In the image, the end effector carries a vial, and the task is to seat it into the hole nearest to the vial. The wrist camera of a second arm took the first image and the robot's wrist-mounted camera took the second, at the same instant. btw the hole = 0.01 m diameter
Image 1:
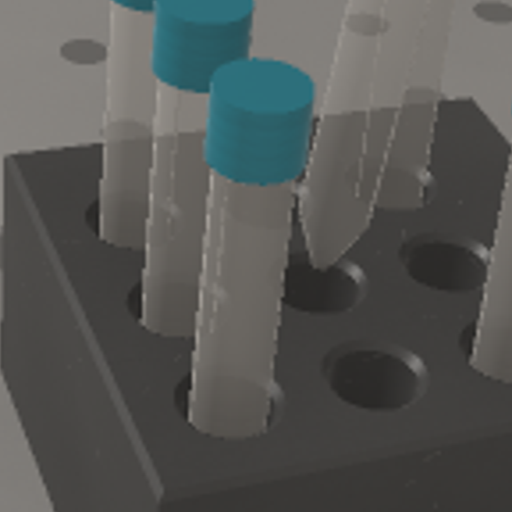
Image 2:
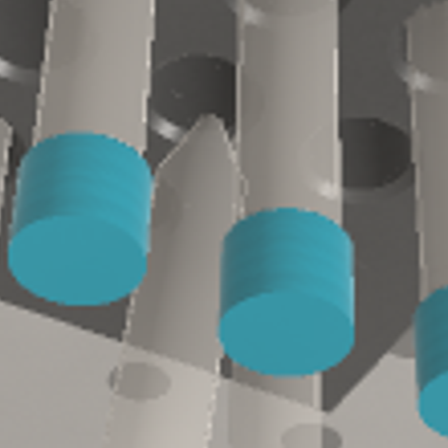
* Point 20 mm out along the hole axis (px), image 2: [192, 267]
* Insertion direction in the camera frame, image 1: [-0.11, 0.84, 0.54]
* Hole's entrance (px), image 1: [317, 281]
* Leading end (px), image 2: [210, 122]
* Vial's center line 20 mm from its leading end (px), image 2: [181, 293]
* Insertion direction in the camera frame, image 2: [0.07, -0.68, 0.73]
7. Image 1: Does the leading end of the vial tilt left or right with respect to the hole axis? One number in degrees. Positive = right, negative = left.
-6
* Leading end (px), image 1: [320, 264]
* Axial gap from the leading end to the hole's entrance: 1.2 mm
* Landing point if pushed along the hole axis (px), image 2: [211, 112]
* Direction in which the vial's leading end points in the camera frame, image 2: [0.17, -0.70, 0.69]
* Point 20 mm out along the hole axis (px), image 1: [337, 136]
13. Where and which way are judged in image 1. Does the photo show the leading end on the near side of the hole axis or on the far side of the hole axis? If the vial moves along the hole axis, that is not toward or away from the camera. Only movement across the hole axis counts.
Far side
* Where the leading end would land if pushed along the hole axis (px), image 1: [319, 272]
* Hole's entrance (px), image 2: [200, 101]
